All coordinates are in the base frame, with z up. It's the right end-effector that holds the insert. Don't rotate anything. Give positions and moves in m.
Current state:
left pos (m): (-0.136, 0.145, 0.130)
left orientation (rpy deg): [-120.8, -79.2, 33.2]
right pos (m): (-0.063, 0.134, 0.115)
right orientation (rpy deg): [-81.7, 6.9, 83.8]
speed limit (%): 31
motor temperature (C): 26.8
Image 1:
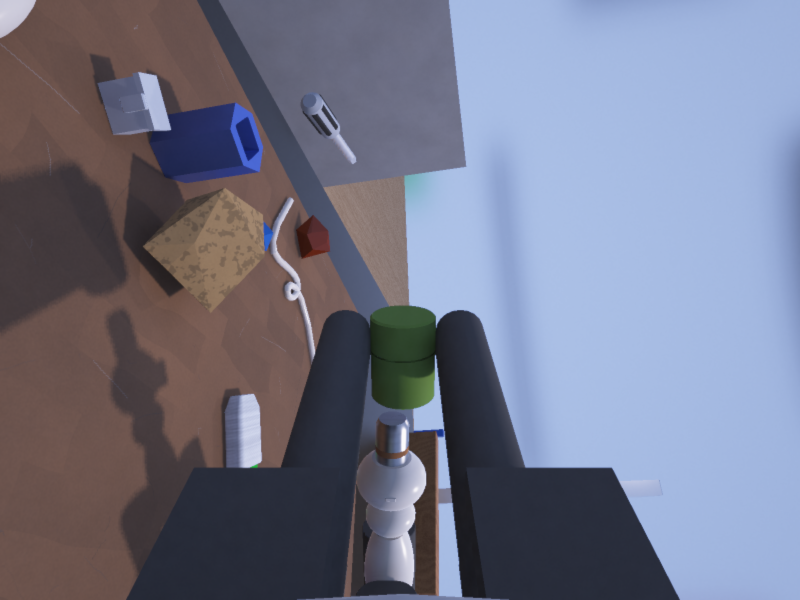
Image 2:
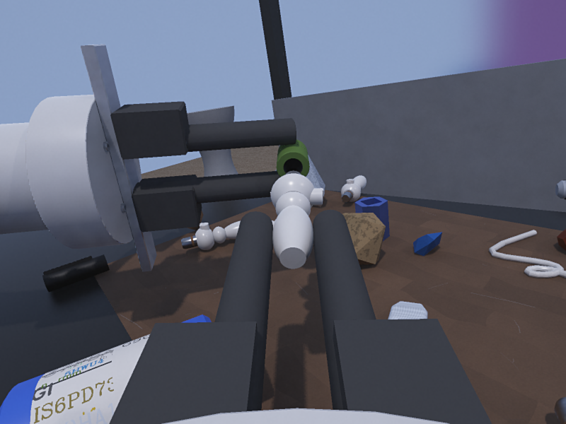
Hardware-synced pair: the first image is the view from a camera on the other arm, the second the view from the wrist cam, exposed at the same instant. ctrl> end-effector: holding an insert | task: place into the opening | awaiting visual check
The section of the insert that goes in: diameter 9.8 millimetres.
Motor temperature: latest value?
26.8 C
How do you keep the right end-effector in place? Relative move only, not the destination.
(0.000, 0.000, 0.000)
